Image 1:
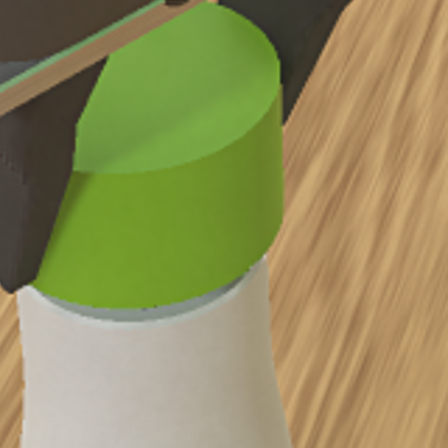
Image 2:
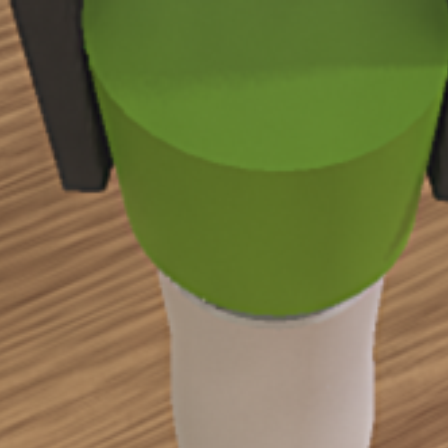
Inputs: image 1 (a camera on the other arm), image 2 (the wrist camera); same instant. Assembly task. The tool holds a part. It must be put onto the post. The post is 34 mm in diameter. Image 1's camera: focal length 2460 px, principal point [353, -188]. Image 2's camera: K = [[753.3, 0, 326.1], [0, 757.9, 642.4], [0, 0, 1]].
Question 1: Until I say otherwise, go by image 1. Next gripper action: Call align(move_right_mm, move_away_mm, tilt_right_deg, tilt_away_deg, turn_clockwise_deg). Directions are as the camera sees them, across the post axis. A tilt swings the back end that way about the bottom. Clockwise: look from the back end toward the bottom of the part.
align(0.0, 0.2, 0, 0, 0)
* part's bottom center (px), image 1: [137, 211]
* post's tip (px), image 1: [139, 239]
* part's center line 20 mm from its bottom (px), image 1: [128, 89]
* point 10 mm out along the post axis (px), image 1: [135, 180]
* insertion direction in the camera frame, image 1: [0.01, 0.86, 0.50]
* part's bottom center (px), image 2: [272, 190]
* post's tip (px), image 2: [271, 220]
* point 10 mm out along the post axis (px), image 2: [270, 158]
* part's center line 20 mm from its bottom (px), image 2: [270, 37]
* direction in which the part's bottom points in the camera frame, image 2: [-0.06, 0.25, 0.97]
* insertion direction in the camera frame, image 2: [-0.06, 0.25, 0.97]
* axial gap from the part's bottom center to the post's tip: 4.9 mm
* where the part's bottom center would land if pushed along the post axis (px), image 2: [272, 219]
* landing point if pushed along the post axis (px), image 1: [139, 239]
